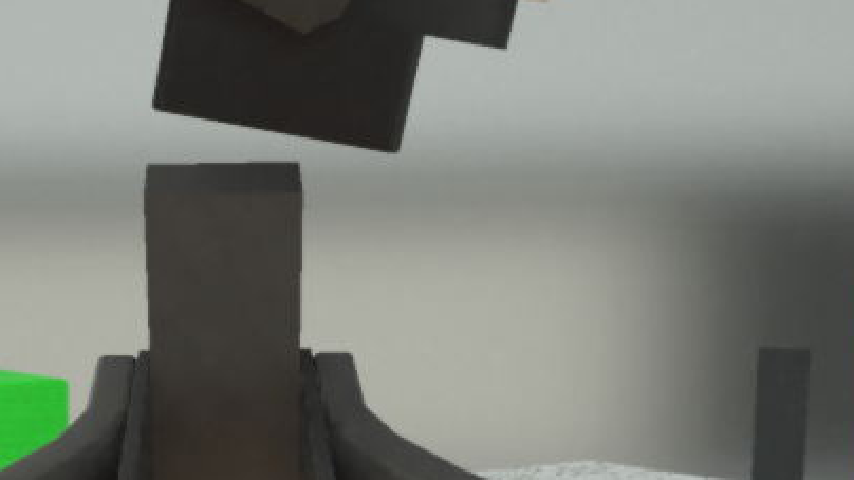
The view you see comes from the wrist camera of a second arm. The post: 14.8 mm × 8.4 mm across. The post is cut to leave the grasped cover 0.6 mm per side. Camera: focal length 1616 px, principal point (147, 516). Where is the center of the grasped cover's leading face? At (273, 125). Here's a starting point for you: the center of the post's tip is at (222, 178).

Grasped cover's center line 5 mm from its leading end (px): (283, 70)
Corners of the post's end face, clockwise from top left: (146, 164), (299, 161), (303, 192), (143, 195)
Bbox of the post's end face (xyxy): [143, 161, 303, 195]
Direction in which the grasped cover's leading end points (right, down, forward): [-0.17, 0.94, 0.31]
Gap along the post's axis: 5.4 mm
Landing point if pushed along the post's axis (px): (272, 181)
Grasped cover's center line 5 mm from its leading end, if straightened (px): (273, 71)
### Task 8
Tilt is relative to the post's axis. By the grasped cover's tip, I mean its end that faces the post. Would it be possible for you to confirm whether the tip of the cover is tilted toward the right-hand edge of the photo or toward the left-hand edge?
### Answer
It is tilted toward the left-hand edge.
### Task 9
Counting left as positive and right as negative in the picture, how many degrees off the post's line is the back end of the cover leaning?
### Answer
-11°
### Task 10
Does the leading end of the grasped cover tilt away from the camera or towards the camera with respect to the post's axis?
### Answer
Towards
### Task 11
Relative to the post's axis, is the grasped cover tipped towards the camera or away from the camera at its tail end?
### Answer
Away
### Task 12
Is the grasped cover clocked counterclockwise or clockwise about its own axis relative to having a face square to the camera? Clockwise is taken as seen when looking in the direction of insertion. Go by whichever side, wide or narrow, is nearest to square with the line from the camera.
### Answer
Counterclockwise
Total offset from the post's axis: 4.8 mm
